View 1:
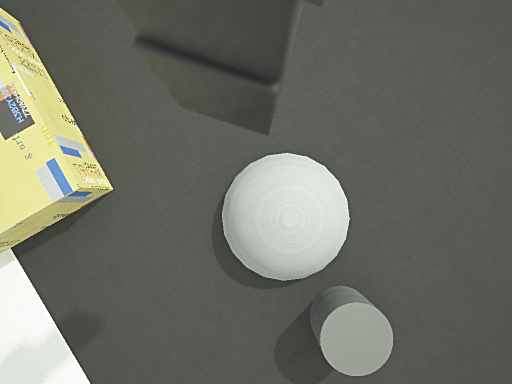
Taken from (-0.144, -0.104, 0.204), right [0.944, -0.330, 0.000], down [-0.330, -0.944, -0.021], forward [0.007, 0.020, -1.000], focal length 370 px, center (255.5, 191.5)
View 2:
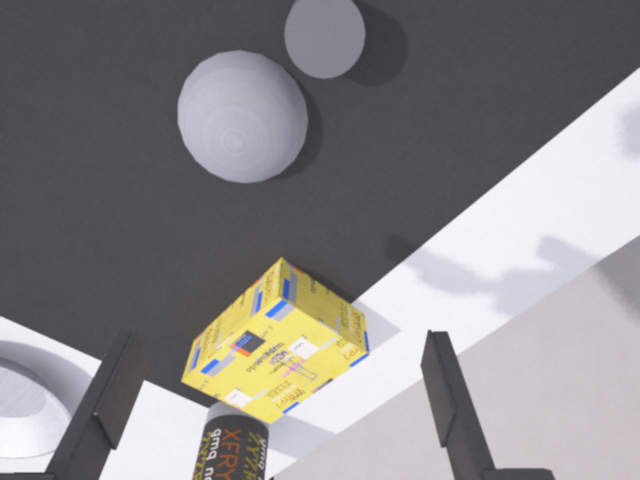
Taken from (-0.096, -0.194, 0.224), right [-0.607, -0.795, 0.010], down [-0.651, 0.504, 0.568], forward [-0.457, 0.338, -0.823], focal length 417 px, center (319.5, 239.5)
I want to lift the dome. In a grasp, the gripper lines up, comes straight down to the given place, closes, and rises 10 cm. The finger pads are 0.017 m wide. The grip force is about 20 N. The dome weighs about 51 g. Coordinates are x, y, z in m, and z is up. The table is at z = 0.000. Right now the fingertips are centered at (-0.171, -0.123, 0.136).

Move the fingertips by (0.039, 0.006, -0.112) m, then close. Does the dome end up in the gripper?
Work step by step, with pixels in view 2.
Open fingertips: (148, 135) and (325, 135)
Their height above the table: 0.024 m
Way in: clear.
The fingers overlap it by 0.011 m from their tips.
They meet a corner or a slope.
That's too steep for friction to hold.
Answer: No

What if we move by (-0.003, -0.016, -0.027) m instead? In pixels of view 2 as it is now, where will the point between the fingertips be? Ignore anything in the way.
(329, 275)
